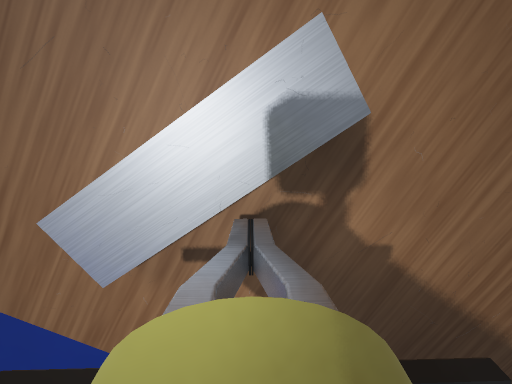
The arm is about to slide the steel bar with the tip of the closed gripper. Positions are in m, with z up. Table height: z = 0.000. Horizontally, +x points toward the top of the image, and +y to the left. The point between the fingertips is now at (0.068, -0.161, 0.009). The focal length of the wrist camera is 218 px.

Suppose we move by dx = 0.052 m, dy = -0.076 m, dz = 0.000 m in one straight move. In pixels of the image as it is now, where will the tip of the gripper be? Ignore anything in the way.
(400, 135)

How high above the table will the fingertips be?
0.009 m

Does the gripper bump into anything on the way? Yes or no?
No

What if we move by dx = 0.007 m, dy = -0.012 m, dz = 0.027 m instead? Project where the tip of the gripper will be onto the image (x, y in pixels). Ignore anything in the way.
(279, 243)

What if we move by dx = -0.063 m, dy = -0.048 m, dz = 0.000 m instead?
(325, 321)

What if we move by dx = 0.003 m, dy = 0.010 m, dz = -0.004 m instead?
(232, 223)

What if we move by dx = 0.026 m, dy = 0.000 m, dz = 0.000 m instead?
(250, 185)

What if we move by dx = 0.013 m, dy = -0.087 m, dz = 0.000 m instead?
(408, 207)
